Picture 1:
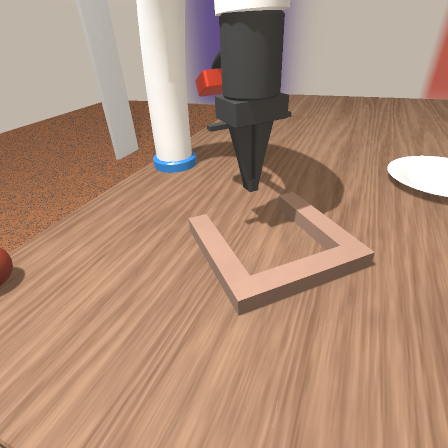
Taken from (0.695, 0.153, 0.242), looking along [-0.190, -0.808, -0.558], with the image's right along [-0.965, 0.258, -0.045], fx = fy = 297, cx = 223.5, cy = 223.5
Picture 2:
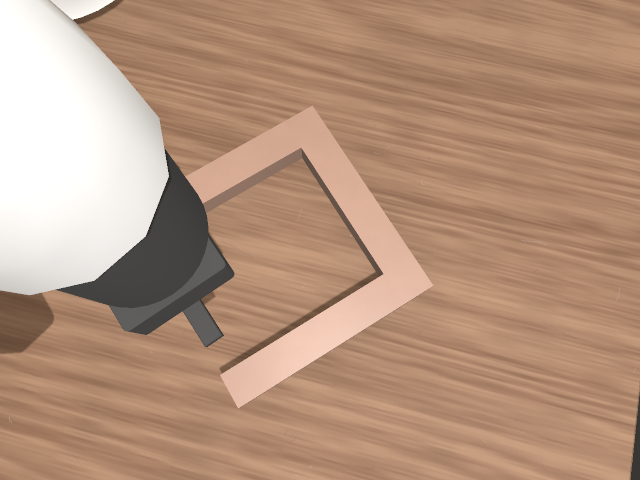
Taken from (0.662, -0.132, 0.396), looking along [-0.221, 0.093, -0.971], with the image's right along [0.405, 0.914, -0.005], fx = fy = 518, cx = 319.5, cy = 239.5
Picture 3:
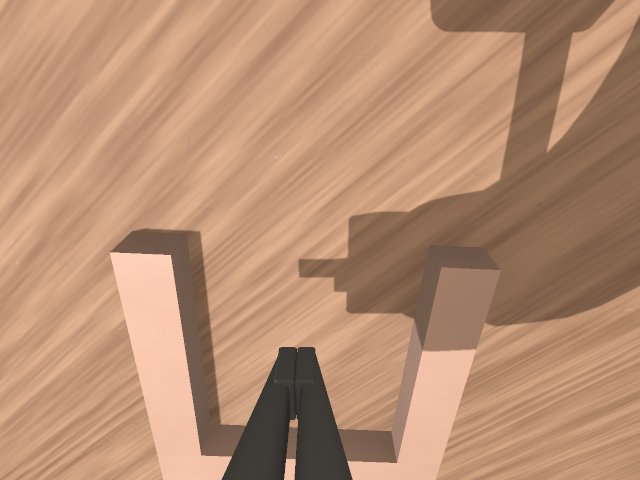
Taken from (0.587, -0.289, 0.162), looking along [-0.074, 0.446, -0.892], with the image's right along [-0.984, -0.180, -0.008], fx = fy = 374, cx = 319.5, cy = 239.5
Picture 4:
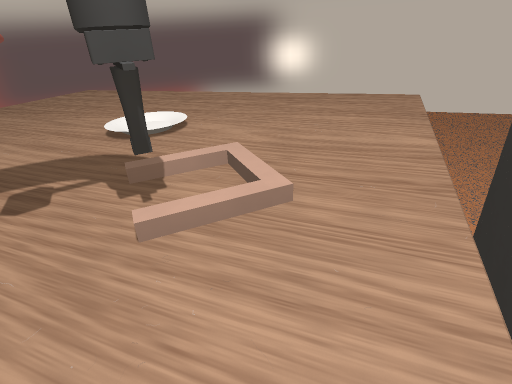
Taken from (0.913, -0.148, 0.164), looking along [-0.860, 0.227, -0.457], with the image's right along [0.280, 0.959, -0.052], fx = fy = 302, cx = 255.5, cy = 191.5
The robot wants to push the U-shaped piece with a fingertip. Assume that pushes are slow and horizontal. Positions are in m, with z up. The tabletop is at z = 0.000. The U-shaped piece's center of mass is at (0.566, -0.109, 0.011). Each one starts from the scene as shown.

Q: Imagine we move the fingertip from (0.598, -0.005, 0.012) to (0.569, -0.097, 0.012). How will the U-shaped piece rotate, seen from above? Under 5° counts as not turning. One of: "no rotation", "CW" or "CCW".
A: no rotation

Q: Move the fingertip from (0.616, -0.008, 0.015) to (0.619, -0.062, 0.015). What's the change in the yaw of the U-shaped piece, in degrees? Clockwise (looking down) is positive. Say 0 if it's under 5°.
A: 10

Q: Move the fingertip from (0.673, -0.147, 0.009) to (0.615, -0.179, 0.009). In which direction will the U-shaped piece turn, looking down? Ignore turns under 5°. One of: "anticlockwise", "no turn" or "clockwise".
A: clockwise
